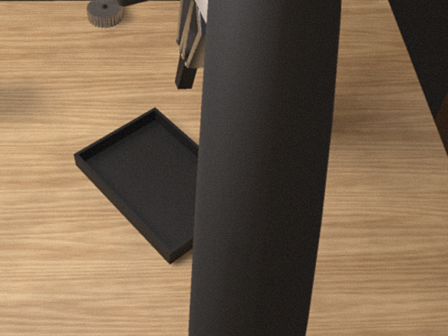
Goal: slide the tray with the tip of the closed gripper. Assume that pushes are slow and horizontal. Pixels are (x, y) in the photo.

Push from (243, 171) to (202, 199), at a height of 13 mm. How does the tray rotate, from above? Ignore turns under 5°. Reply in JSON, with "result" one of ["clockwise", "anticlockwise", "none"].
{"result": "clockwise"}
